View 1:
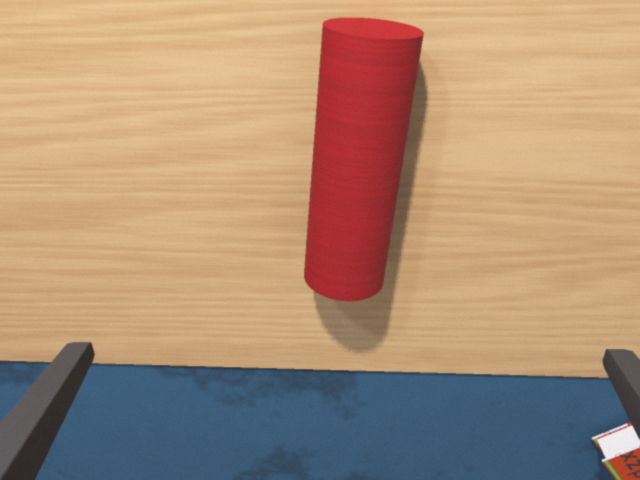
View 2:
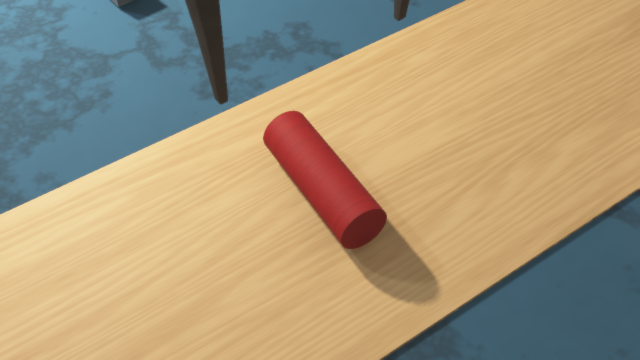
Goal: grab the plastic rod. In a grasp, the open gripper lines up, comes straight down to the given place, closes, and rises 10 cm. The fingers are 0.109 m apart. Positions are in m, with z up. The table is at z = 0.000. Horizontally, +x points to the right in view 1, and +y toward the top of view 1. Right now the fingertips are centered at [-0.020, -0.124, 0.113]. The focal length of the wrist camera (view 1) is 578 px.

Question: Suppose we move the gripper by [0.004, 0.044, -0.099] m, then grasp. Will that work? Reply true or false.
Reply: true
